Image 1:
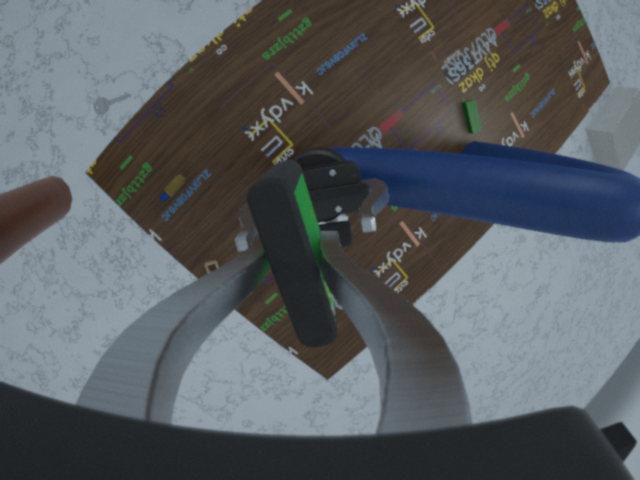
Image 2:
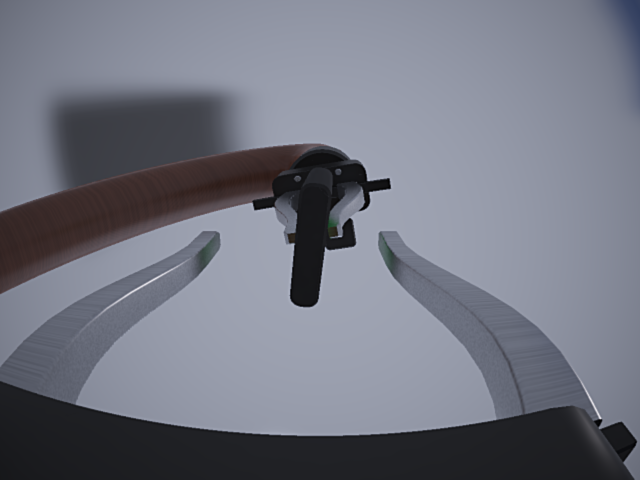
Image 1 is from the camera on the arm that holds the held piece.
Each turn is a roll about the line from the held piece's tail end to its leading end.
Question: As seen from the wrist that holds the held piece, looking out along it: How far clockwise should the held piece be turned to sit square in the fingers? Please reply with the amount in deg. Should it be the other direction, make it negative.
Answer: +16
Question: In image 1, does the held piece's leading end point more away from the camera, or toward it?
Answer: Away
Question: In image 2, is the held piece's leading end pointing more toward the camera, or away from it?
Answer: Toward
